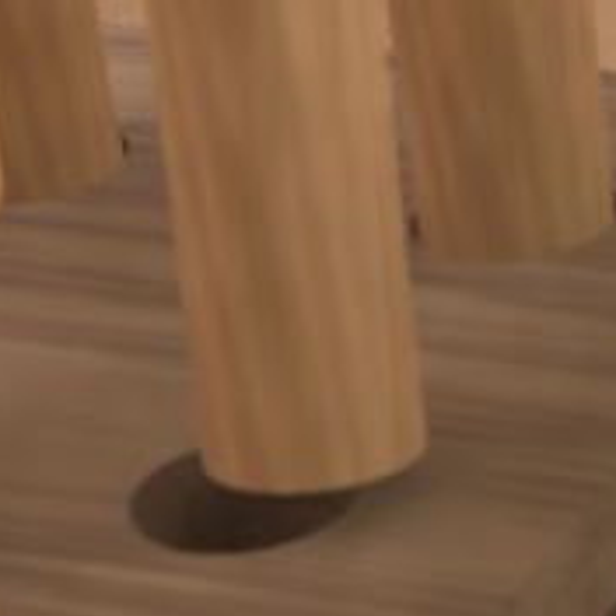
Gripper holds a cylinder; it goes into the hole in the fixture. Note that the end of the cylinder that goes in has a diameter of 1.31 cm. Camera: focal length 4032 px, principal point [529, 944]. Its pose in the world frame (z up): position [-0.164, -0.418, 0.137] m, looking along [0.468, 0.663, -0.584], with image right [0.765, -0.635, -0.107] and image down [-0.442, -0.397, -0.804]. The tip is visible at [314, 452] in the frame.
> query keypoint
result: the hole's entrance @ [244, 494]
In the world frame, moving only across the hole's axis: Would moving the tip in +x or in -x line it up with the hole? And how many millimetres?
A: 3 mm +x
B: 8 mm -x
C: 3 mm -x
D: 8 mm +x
C
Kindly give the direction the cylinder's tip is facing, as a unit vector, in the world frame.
[-0.12, -0.11, -0.99]
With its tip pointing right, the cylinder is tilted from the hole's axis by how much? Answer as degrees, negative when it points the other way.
-2
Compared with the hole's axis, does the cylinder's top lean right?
Yes
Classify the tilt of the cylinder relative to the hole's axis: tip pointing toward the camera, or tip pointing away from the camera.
Toward
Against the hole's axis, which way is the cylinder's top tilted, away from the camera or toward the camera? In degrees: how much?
Away, 9°
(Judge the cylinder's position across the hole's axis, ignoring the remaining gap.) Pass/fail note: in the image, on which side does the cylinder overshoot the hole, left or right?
Right
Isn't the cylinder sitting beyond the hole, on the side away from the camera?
No
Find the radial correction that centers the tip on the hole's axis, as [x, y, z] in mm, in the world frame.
[-2.8, 4.0, 0.0]
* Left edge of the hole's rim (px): [128, 512]
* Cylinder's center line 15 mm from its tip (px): [285, 204]
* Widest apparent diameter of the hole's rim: 234 px
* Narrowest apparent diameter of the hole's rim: 114 px
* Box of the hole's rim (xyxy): [129, 436, 360, 554]
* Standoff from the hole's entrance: 3 mm
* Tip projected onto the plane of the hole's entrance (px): [322, 497]
